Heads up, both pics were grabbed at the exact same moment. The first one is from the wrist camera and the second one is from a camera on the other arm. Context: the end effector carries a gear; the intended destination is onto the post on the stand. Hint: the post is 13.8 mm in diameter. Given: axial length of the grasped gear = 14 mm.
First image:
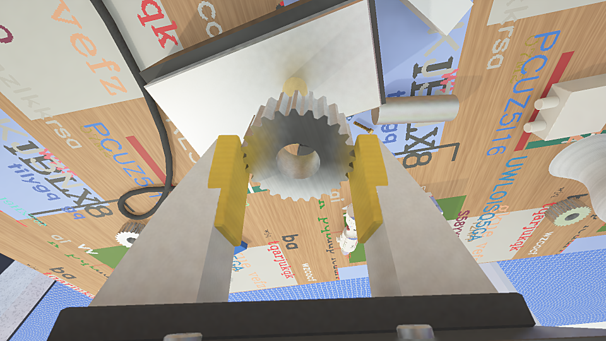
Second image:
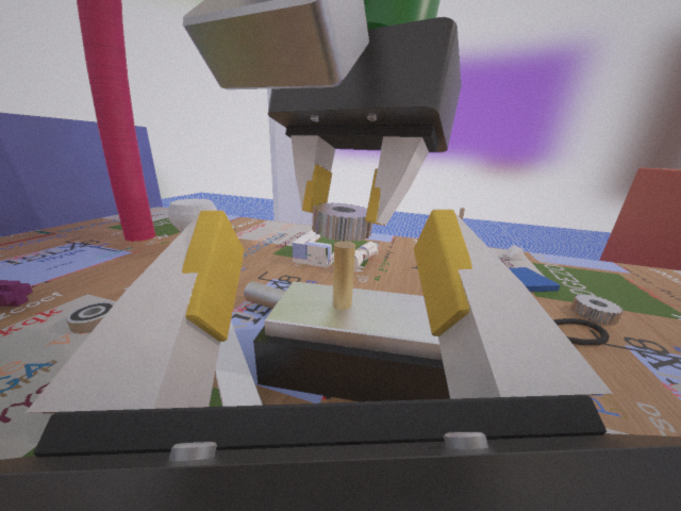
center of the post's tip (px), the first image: [294, 130]
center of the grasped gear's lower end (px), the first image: [300, 139]
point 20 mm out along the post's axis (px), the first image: [293, 160]
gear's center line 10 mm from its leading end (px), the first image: [298, 155]
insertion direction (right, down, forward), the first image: [-0.04, -0.65, 0.76]
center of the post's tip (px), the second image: [344, 244]
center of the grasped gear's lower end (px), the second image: [341, 231]
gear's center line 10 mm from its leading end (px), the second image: [343, 215]
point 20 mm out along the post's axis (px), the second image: [346, 213]
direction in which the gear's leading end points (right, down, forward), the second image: [-0.10, 0.91, 0.39]
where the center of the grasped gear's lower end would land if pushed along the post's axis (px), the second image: [341, 244]
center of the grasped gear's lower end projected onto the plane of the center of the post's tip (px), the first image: [300, 128]

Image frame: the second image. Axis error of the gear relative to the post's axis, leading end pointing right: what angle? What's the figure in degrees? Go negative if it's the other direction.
-3

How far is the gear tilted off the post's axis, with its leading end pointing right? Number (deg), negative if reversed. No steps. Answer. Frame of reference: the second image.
-3

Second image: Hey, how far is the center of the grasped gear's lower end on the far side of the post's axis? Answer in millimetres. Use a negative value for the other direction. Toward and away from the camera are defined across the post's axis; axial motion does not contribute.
+0.2
